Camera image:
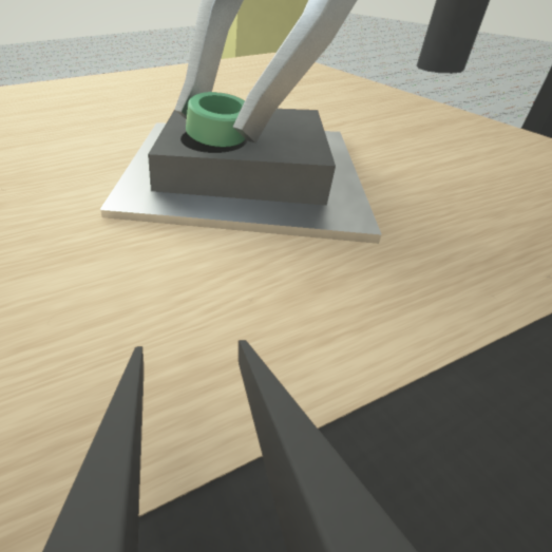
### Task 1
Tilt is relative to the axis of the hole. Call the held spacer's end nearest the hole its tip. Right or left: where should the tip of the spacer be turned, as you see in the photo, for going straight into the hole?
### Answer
right
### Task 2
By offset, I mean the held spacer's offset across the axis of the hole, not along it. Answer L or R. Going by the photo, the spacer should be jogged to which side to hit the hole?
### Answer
L
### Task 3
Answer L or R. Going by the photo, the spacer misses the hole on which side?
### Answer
R
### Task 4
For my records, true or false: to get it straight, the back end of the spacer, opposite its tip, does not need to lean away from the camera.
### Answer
False
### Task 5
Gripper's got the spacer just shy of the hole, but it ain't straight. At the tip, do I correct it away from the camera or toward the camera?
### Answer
Toward
